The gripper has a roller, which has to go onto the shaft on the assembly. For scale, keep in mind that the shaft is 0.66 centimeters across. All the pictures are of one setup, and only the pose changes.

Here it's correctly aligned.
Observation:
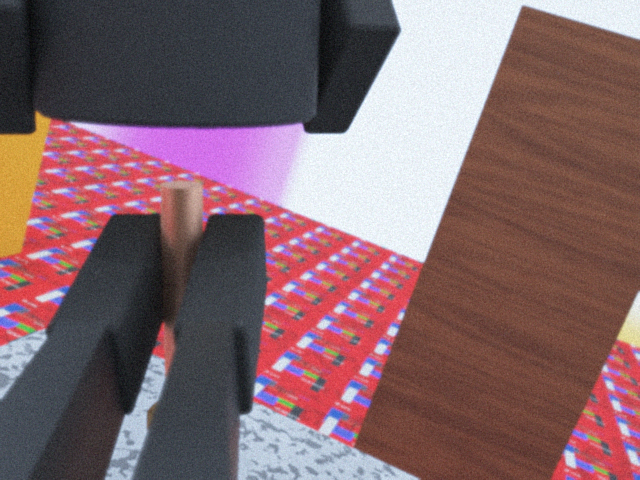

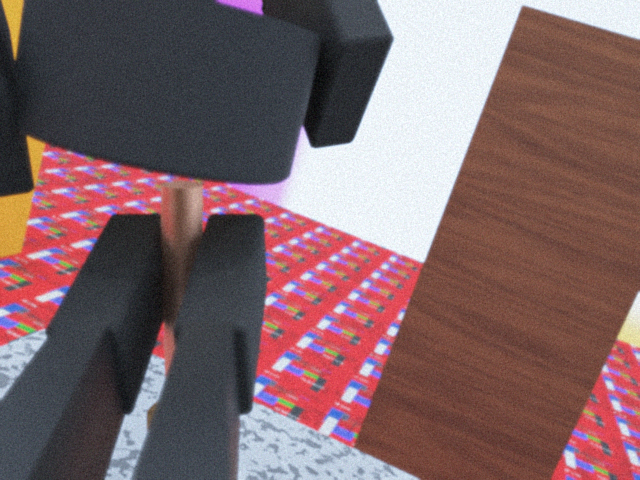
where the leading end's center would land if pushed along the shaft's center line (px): (157, 186)

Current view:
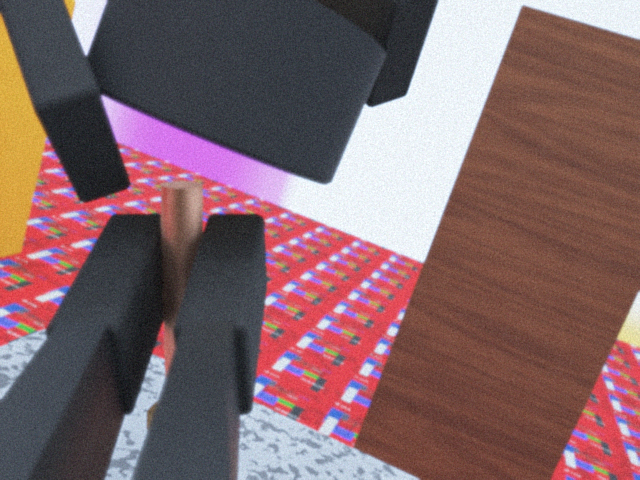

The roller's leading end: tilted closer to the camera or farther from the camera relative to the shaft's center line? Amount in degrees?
3.7° closer
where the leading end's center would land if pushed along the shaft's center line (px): (209, 183)

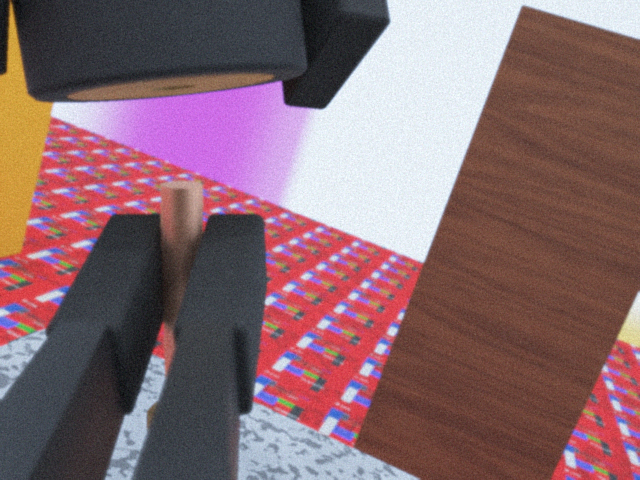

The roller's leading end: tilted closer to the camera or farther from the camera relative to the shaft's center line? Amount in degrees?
7.4° closer
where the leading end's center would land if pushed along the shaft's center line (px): (175, 182)

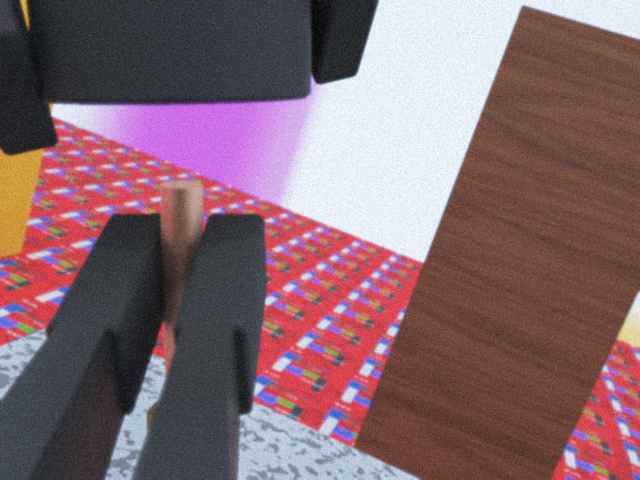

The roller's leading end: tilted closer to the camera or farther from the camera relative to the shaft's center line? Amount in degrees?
1.8° closer
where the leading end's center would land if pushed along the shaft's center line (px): (180, 180)

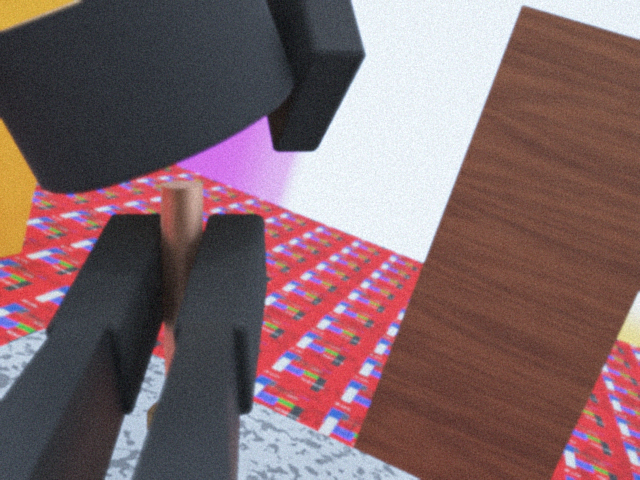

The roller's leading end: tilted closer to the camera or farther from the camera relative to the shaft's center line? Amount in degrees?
6.9° farther
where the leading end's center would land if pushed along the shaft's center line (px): (171, 184)

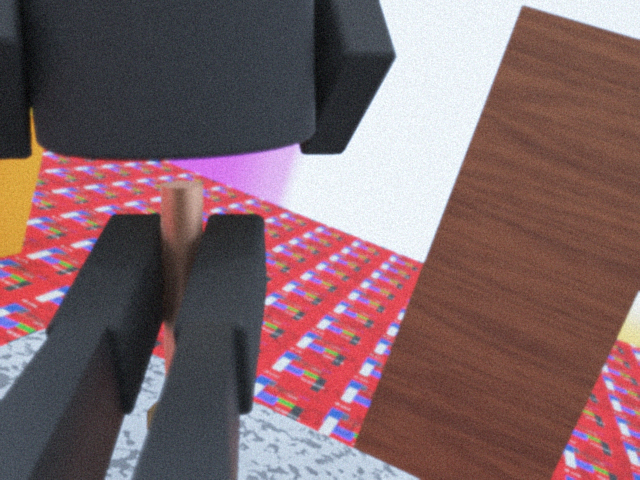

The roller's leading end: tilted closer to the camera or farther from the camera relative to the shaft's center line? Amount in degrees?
1.6° farther
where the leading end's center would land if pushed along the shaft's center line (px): (181, 184)

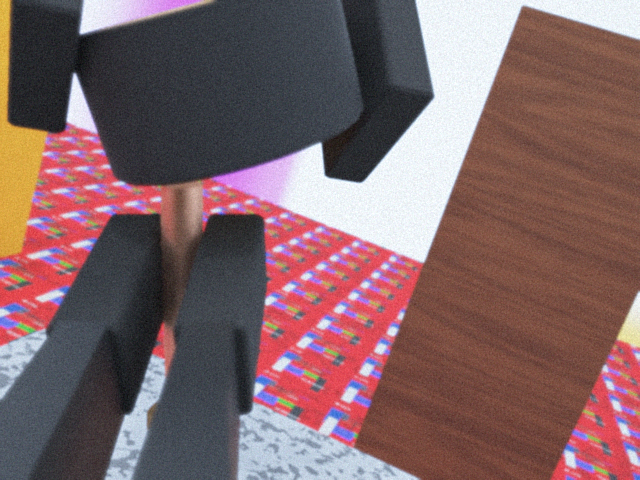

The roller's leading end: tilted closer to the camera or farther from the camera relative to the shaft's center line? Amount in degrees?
4.6° farther
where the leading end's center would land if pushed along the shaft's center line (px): (239, 180)
